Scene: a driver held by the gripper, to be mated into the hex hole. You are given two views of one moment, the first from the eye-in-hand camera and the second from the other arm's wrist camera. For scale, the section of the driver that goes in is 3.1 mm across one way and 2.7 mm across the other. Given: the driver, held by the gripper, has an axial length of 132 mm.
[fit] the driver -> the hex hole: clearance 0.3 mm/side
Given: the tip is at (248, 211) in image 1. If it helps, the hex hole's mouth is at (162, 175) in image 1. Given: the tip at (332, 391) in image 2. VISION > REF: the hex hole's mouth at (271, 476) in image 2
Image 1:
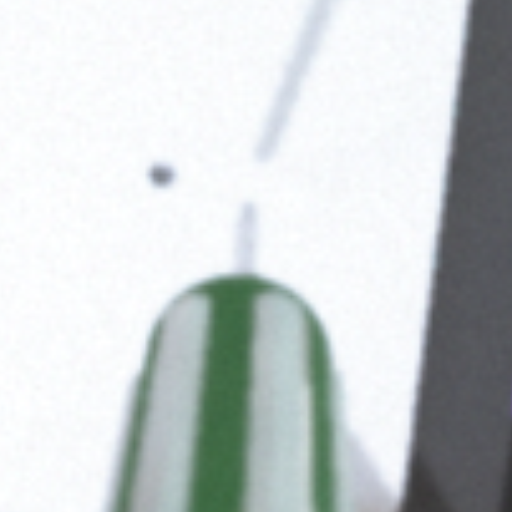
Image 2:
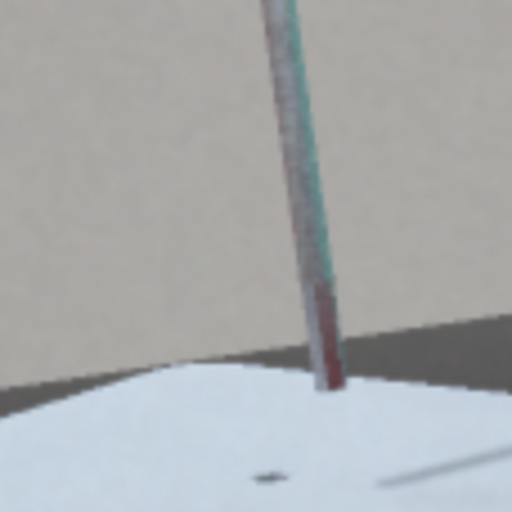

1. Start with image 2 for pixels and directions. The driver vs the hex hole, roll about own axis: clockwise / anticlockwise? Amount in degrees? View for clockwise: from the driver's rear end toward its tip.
Can't tell exactly from this view: probably between 44.0° clockwise and 4.0° anticlockwise. I'd look again from closer, or from another side.

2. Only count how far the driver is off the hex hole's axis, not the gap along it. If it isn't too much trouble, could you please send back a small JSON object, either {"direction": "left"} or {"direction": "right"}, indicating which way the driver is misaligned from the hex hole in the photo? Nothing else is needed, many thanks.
{"direction": "right"}

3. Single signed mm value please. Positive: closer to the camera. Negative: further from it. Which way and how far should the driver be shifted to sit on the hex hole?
-7

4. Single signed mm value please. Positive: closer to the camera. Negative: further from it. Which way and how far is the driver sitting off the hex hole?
7

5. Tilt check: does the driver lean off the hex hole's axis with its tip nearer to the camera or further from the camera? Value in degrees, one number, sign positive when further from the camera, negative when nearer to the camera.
-9.1

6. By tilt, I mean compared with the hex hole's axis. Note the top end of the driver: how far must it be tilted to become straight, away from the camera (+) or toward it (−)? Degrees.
-9.1°

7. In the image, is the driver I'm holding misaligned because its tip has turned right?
Yes
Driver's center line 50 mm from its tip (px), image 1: (239, 344)
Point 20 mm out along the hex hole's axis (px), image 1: (177, 233)
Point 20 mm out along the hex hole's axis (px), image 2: (251, 269)
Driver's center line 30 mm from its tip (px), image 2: (286, 61)
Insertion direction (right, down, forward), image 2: [0.08, 0.98, 0.20]
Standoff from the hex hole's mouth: 9 mm
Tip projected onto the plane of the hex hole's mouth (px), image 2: (341, 491)
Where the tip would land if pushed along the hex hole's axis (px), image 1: (239, 184)

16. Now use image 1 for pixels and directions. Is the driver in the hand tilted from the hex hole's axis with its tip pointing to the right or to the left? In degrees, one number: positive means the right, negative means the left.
6.0

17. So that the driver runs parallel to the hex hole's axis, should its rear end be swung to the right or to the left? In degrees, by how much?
Right, 6.0°

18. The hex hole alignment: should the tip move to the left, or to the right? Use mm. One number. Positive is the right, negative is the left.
-9
